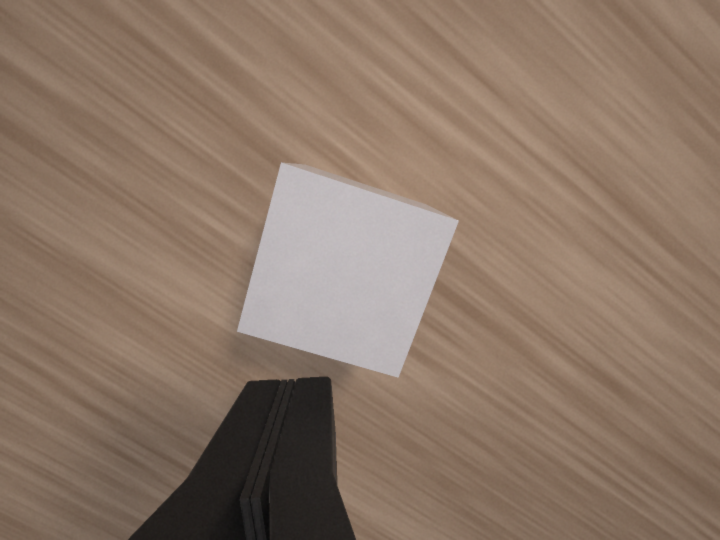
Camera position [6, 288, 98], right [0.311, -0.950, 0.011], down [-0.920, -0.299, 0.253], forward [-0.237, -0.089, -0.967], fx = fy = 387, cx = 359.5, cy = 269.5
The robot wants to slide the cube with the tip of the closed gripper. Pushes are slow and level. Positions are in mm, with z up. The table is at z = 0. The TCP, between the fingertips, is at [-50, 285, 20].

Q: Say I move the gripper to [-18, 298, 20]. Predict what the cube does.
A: It slides, and turns clockwise by about 30° (seen from above).
